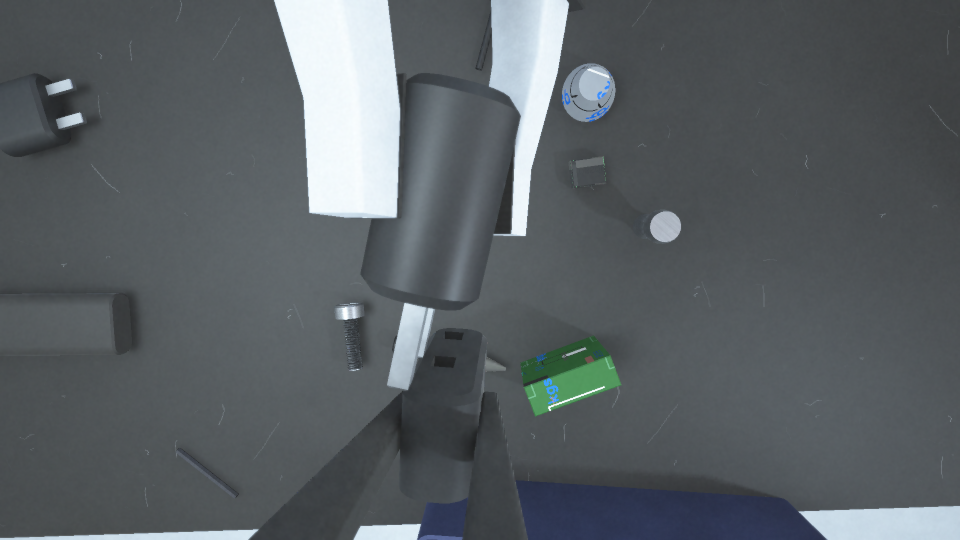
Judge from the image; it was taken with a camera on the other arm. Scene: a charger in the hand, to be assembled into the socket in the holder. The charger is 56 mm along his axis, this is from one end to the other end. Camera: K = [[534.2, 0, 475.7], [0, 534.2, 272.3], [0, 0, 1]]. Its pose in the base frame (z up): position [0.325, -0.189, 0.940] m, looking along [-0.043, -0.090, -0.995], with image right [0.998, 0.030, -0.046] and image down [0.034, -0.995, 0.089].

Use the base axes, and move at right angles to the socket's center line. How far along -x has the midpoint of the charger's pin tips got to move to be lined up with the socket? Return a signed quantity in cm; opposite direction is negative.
-0.67
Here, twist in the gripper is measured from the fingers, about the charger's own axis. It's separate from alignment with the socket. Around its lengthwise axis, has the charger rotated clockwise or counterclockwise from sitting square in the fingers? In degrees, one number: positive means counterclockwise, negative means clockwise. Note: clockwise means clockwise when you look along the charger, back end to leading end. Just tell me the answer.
+27
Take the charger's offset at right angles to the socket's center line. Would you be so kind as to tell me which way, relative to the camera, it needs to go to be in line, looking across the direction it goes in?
Away from the camera
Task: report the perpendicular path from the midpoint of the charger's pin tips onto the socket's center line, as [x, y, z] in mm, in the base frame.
[6.7, 1.0, -19.3]
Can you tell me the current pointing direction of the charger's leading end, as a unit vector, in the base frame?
[-0.19, -0.98, -0.03]
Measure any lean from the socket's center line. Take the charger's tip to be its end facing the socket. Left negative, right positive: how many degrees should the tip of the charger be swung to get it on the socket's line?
9°
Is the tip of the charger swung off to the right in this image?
No.
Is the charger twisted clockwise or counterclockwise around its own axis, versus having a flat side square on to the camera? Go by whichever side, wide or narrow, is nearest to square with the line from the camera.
clockwise
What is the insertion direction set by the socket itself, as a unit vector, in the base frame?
[-0.04, -1.00, -0.07]
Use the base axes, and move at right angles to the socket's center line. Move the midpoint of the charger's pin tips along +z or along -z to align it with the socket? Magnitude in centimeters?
-z, 1.93 cm
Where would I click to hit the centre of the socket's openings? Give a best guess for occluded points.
(448, 347)
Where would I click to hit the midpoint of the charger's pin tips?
(408, 367)
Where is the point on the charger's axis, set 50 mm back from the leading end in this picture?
(460, 131)
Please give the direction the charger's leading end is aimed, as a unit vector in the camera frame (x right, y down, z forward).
[-0.22, 0.97, 0.12]
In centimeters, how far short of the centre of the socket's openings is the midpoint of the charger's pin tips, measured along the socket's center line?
0.09 cm
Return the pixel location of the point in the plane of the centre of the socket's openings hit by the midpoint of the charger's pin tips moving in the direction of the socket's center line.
(408, 371)
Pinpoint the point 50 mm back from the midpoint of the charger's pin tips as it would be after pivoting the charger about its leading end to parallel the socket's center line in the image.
(419, 124)
